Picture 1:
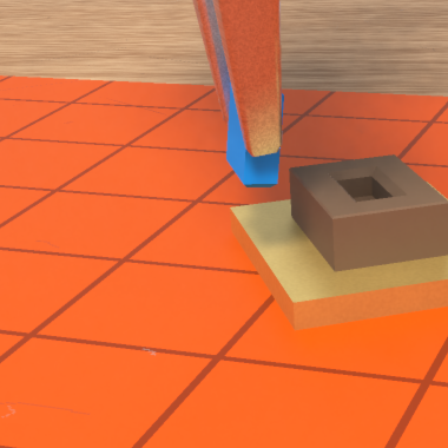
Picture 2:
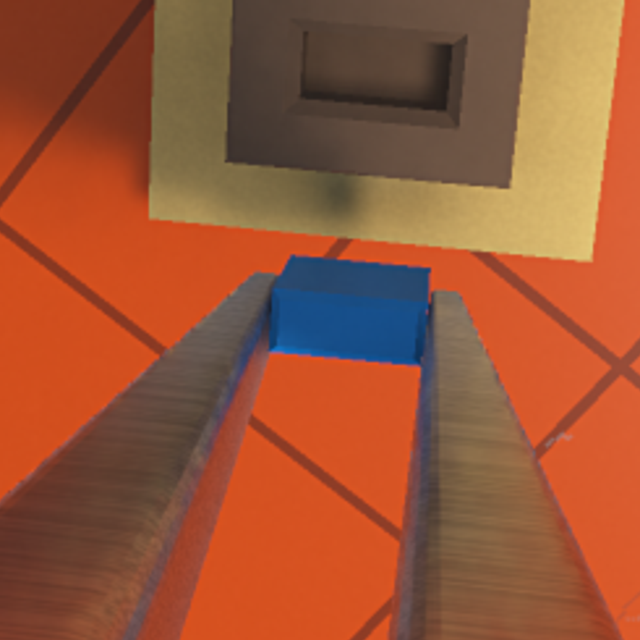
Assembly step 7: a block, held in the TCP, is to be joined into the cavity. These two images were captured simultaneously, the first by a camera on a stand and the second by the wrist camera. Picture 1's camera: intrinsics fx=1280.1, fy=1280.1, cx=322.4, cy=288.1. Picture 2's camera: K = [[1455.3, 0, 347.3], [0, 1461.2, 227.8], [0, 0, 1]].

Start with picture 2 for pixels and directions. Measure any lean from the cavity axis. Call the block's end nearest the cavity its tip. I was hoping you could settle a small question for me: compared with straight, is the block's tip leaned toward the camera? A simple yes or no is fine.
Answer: No
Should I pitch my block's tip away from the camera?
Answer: No.
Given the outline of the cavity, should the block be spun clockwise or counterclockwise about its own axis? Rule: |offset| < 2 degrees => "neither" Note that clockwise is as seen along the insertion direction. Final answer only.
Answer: neither
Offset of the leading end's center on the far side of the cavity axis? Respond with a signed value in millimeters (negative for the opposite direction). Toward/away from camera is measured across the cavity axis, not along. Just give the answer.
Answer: +24.1
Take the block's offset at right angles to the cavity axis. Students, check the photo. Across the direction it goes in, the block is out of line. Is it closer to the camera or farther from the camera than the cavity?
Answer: Farther
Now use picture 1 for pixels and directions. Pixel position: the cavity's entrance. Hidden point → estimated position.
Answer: (366, 183)
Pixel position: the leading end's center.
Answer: (250, 175)
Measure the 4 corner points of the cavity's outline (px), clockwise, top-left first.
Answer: (336, 173), (371, 169), (397, 193), (360, 198)
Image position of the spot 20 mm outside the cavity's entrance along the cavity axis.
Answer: (363, 90)
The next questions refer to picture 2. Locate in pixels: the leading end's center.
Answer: (358, 288)
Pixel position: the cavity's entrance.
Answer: (374, 74)
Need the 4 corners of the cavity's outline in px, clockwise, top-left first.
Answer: (301, 33), (452, 46), (446, 114), (297, 101)
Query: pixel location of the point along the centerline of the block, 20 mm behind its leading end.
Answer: (347, 329)
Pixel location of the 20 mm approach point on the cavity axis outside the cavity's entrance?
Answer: (358, 112)
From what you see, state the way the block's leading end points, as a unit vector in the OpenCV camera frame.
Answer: [0.07, -0.18, 0.98]
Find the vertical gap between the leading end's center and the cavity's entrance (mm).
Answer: 5.0 mm
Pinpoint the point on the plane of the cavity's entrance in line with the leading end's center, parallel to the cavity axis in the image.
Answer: (362, 274)
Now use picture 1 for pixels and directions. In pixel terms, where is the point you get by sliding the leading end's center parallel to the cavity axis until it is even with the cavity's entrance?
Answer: (252, 199)
